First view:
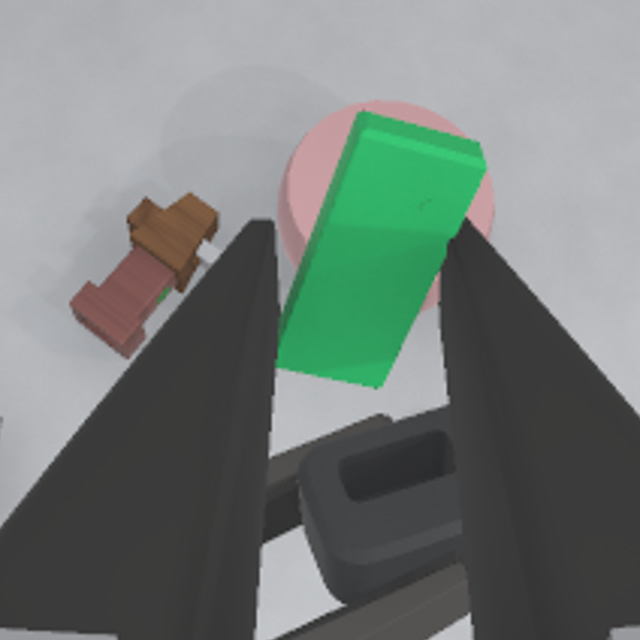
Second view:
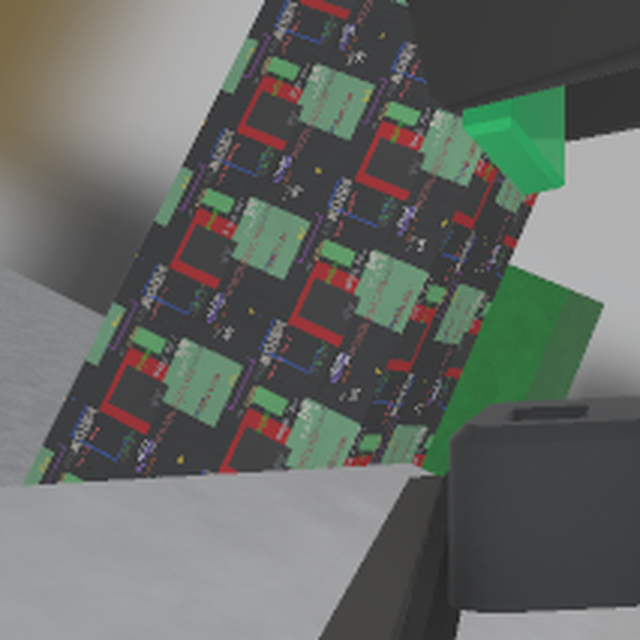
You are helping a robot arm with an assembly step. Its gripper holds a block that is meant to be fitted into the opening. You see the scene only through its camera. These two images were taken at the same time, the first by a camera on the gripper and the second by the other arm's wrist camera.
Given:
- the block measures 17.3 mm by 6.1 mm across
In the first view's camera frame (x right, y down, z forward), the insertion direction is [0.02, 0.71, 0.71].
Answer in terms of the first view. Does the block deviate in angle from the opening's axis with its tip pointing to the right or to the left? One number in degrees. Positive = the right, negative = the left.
-19
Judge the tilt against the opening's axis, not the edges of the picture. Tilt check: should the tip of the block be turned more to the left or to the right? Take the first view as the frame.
right
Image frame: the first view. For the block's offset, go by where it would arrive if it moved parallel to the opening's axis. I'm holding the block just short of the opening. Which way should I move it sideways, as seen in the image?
Right.
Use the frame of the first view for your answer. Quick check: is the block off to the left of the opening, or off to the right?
It's off to the left.
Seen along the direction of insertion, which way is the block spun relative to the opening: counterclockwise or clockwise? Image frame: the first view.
It's spun clockwise.
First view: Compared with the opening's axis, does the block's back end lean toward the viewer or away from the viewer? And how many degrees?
Away, 7 degrees
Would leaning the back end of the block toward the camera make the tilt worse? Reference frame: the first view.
No
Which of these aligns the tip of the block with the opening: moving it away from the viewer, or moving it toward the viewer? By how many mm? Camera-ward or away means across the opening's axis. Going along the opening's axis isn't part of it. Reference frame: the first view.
Away, 2 mm
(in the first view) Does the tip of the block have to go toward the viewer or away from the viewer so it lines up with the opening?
Away
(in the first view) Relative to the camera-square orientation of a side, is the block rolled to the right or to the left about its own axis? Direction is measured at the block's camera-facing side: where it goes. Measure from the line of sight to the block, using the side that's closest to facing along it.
Right
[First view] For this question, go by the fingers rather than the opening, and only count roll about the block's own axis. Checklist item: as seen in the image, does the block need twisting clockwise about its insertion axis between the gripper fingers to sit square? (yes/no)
Yes
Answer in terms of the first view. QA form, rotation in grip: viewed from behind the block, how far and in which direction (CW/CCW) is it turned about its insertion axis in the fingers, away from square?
3° CCW
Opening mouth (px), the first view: x=399, y=465
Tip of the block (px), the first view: x=324, y=368
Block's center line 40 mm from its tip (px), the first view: x=418, y=150
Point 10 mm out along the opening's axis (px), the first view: x=400, y=431
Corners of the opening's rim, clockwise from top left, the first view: x=332, y=461, x=443, y=426, x=465, y=469, x=351, y=505
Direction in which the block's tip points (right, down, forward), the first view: [-0.31, 0.75, 0.58]
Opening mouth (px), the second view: x=547, y=412
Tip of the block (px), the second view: x=516, y=163
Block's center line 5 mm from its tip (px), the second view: x=516, y=126
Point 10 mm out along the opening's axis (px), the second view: x=545, y=328
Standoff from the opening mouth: 29 mm
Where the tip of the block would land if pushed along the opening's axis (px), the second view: x=520, y=421
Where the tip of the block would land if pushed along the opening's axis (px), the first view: x=330, y=474
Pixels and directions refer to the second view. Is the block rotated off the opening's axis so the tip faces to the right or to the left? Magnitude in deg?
Left, 1 degree
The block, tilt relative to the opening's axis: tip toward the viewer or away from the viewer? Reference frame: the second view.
Toward
